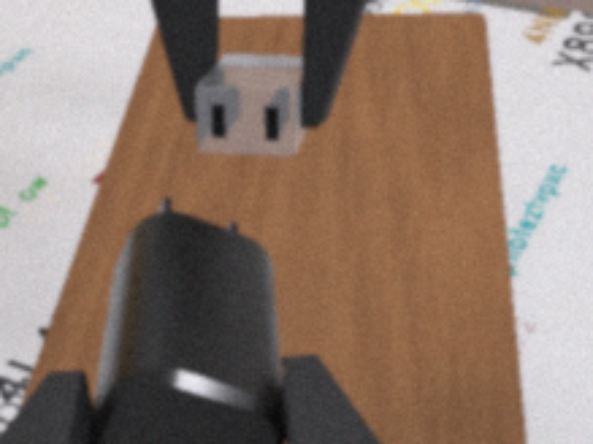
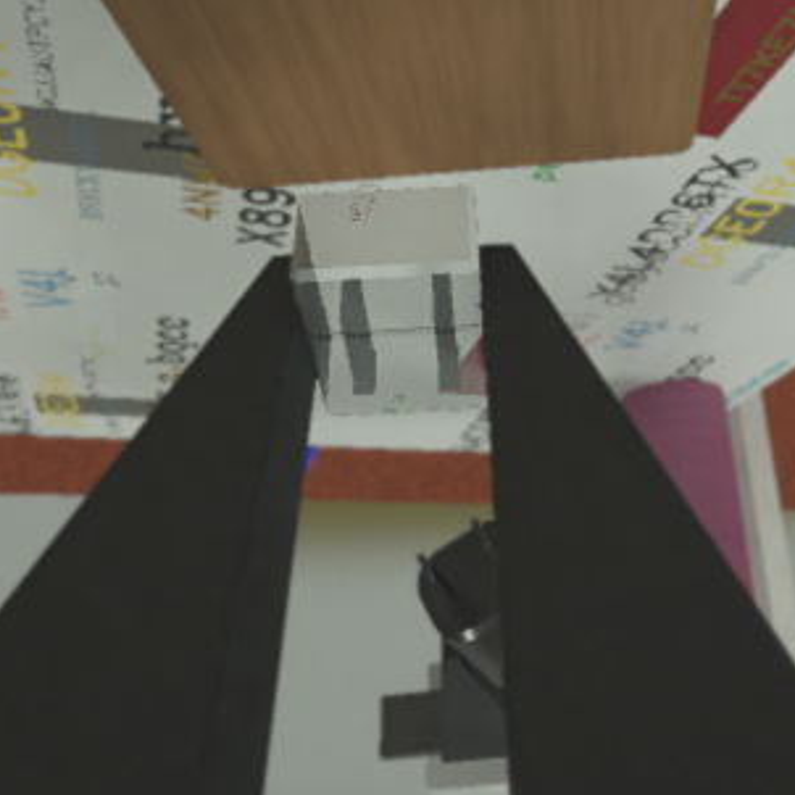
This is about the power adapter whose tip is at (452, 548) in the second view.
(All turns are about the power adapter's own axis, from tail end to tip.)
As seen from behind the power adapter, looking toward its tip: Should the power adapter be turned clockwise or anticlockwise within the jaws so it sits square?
anticlockwise

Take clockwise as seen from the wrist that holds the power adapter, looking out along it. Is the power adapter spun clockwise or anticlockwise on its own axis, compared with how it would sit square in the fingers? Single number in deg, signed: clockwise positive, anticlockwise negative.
+27

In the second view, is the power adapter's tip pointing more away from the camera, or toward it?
toward
